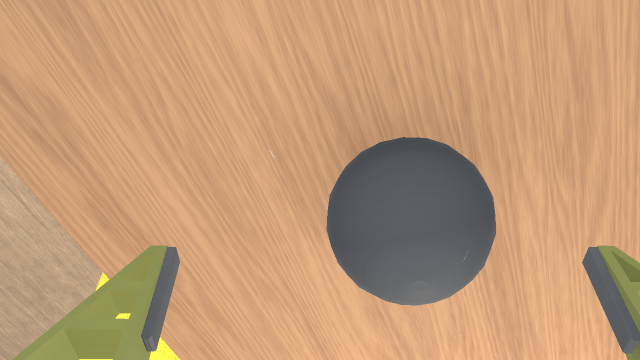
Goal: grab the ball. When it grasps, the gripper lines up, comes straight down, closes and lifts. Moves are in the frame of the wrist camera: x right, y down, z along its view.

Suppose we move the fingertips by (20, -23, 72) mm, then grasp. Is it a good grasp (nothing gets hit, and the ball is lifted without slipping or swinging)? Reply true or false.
false

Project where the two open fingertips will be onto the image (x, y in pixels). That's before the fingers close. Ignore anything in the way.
(292, 155) and (540, 154)
